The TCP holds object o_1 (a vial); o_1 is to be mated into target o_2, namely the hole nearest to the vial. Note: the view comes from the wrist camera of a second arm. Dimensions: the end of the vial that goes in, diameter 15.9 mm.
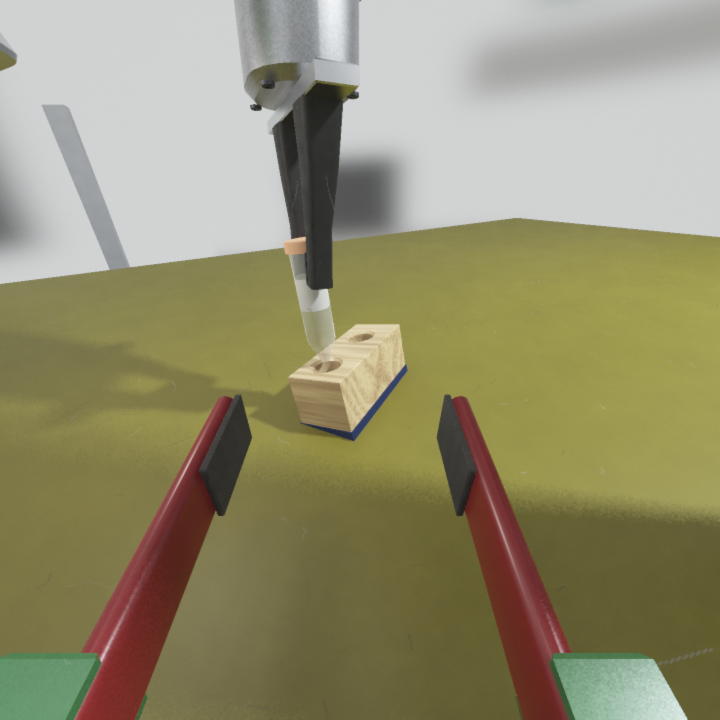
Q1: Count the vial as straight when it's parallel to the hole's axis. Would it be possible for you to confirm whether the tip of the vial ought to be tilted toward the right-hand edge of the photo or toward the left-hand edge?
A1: It ought to be tilted toward the right-hand edge.
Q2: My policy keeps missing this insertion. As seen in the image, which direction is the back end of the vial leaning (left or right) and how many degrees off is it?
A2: Right, 3 degrees
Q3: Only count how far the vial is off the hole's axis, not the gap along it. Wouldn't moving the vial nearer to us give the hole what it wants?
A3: Yes
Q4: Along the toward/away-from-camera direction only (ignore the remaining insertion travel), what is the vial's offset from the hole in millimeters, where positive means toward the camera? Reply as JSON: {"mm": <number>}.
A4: {"mm": -4.7}
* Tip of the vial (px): [325, 361]
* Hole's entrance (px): [326, 364]
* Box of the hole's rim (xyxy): [311, 358, 340, 372]
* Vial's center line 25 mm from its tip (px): [318, 321]
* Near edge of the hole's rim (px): [327, 371]
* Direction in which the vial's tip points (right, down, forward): [0.12, 0.88, 0.47]
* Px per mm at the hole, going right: 1.8
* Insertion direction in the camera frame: [0.18, 0.89, 0.41]
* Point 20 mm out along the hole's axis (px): [317, 332]
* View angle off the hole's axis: 66°
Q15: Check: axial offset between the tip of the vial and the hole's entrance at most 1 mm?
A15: Yes
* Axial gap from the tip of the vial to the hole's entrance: 0.3 mm
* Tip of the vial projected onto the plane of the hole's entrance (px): [325, 361]
